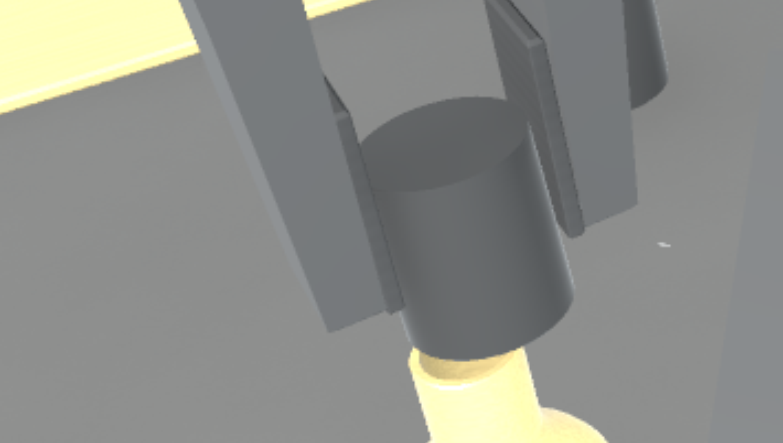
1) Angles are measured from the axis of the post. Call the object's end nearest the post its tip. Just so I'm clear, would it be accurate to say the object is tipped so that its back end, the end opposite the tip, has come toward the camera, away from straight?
No
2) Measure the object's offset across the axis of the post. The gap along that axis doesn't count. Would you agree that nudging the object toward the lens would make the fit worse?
No
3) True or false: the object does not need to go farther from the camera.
True
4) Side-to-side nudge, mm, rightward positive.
-3.7 mm
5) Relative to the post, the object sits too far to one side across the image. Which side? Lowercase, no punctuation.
right
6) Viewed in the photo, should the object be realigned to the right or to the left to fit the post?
Left
